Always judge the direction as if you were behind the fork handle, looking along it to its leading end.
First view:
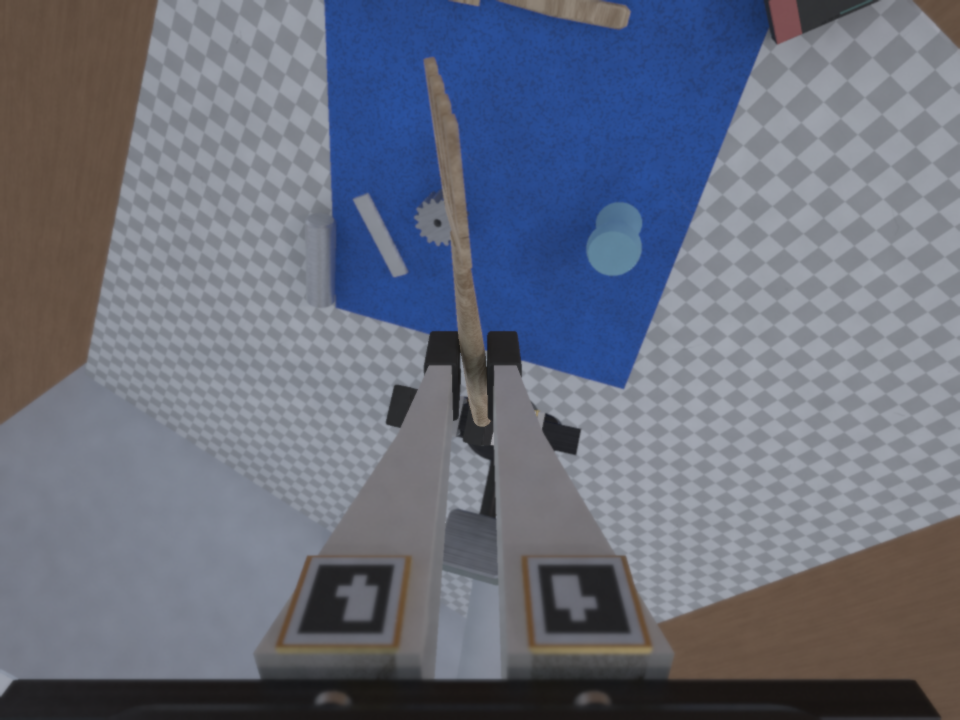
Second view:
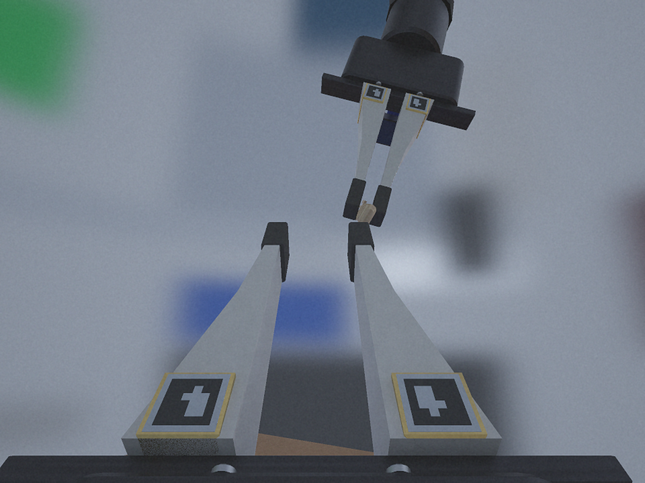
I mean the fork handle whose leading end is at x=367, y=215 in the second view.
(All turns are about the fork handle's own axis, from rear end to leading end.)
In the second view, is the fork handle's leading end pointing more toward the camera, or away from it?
Toward

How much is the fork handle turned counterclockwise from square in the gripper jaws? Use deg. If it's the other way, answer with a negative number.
14.2
